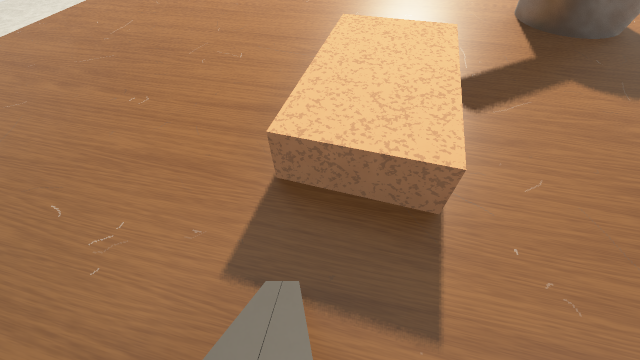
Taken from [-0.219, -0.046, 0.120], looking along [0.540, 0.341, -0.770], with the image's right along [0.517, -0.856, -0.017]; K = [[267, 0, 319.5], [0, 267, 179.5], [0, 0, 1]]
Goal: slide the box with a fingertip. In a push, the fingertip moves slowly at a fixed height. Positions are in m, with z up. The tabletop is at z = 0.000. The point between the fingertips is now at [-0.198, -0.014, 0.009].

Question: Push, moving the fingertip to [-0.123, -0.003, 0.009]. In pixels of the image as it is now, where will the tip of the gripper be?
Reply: [346, 162]

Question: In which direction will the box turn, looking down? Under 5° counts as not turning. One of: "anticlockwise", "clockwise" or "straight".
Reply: straight

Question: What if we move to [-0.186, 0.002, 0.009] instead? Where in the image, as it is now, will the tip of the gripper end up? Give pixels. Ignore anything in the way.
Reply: [272, 245]

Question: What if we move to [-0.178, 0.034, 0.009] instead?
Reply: [230, 203]

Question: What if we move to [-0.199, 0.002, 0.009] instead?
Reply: [252, 270]
